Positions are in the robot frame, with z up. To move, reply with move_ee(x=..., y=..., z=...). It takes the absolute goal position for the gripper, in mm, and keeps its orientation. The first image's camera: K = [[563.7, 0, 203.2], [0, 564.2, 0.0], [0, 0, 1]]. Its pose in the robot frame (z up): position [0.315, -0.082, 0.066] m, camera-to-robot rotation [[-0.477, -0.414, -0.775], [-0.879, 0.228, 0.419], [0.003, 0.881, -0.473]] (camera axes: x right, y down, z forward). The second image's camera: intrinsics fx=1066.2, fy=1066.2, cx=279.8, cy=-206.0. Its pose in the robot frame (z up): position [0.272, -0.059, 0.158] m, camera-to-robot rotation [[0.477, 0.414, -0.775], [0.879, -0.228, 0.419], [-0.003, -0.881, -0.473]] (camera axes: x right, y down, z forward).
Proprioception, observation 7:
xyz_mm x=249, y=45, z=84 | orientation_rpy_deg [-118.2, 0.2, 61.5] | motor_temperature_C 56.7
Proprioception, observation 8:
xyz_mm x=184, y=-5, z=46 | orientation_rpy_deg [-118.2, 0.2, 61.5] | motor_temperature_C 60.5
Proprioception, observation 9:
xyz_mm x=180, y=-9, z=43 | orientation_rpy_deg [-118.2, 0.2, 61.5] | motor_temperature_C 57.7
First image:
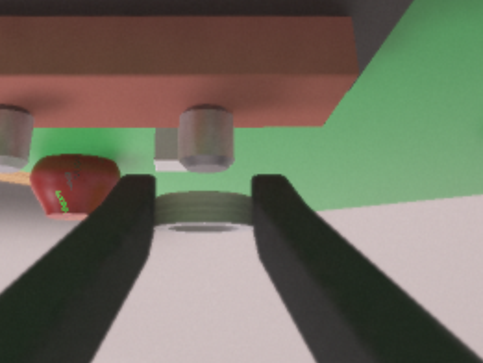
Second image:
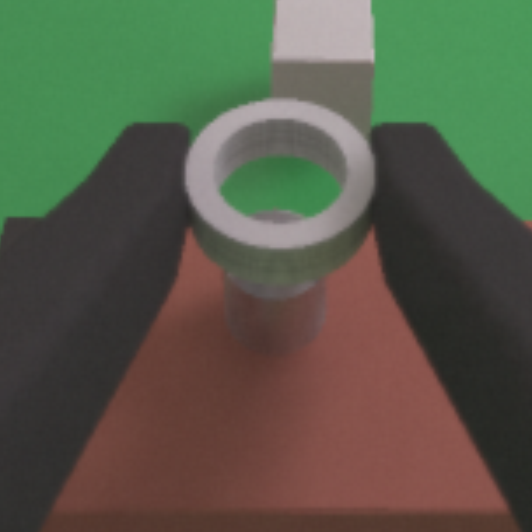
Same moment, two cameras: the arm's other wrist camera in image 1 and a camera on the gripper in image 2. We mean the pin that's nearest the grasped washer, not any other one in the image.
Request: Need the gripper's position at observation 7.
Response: x=249, y=45, z=84
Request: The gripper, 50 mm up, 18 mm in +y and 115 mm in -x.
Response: move_ee(x=65, y=9, z=93)
